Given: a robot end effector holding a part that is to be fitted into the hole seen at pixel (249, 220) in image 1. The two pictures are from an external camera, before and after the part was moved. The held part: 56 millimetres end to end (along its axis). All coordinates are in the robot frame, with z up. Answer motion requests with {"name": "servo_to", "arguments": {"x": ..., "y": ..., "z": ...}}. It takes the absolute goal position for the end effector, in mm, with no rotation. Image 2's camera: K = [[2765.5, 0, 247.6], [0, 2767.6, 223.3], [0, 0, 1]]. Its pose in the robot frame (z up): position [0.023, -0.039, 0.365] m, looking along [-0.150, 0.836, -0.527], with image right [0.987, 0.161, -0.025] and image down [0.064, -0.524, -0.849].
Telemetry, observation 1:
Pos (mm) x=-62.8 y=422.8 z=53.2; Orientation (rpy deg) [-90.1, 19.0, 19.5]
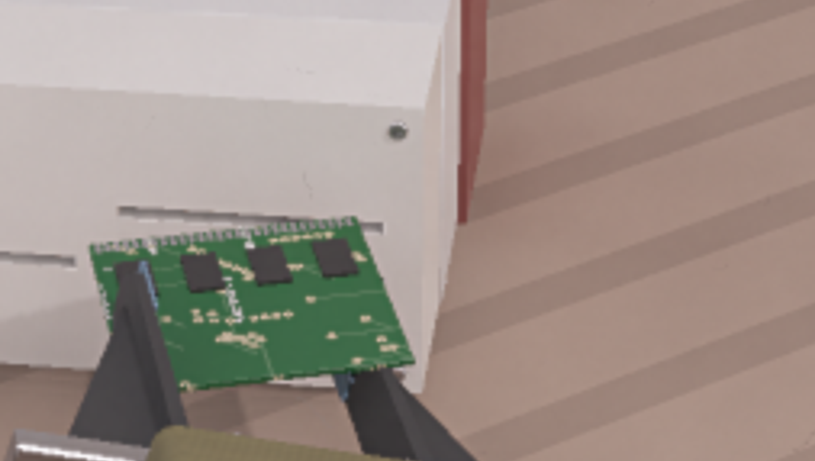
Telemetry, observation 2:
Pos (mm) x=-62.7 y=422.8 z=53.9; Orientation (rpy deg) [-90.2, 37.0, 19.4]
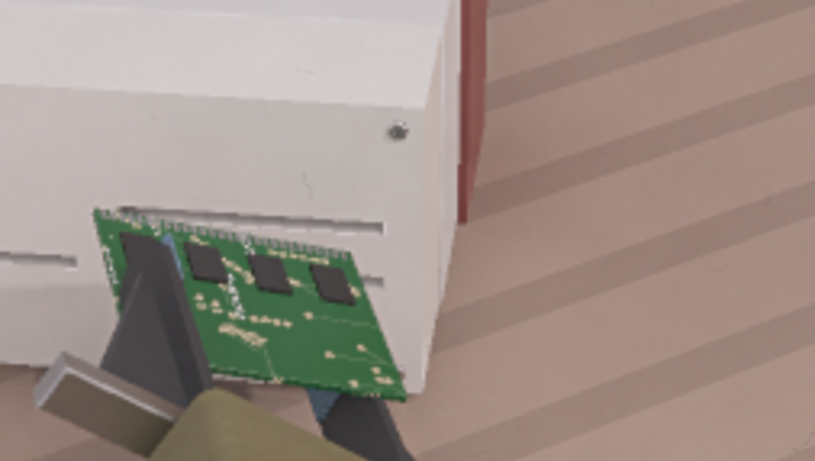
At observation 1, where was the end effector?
x=-62.8 y=422.8 z=53.2
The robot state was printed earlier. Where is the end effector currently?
x=-62.7 y=422.8 z=53.9
